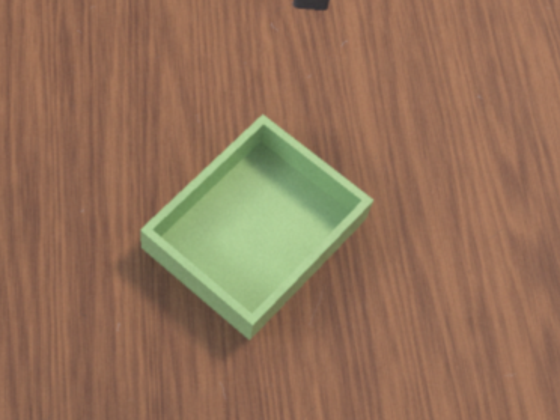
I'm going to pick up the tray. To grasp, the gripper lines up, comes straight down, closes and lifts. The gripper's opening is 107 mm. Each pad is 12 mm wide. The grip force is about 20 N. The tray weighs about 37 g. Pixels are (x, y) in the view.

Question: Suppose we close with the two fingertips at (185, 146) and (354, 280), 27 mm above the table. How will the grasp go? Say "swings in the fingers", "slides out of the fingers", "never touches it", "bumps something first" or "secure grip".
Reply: never touches it
